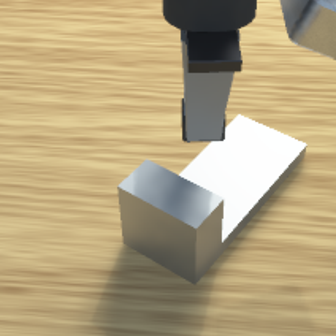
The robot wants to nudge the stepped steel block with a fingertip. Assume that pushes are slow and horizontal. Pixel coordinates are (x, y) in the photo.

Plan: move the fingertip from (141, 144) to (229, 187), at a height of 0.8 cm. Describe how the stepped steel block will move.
It slides, and turns clockwise by about 40° (seen from above).

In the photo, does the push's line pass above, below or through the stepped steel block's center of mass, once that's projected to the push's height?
Above it
